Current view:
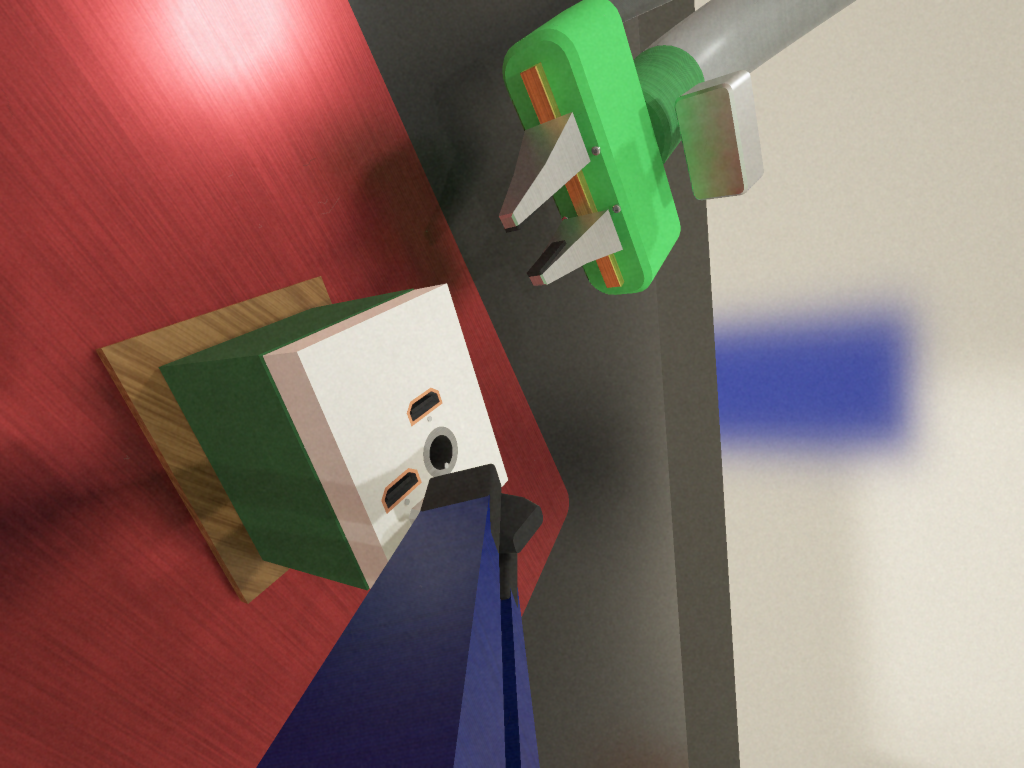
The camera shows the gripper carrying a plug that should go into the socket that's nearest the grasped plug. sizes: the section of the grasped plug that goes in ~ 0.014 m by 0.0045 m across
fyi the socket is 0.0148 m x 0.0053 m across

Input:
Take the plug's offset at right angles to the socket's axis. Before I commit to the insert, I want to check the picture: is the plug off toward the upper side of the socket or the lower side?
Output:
It's off toward the lower side in the picture.
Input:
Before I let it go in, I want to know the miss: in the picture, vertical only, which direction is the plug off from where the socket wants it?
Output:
Down
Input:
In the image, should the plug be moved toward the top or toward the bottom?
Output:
Top
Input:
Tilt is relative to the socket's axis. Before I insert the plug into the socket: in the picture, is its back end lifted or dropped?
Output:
Dropped
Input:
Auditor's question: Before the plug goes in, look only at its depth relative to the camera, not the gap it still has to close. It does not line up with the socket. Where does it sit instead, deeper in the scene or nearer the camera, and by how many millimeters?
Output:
Deeper in the scene, 3 mm
